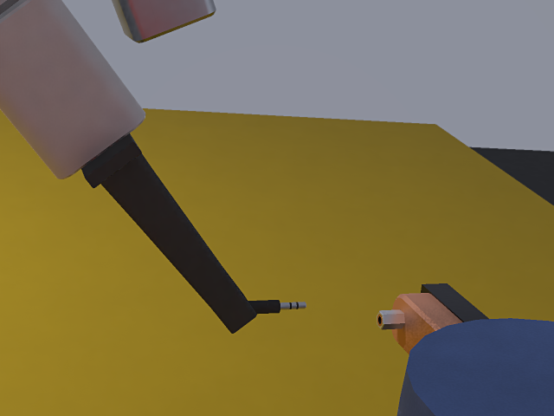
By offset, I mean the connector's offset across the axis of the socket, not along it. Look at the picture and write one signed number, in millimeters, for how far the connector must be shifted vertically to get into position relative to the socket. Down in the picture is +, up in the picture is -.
+9 mm
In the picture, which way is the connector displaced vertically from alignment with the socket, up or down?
Up
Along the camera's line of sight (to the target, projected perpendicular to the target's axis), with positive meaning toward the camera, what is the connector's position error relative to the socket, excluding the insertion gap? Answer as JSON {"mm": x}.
{"mm": 2}
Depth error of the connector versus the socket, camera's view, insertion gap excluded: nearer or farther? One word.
nearer
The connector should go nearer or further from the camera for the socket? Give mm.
Further, 2 mm.
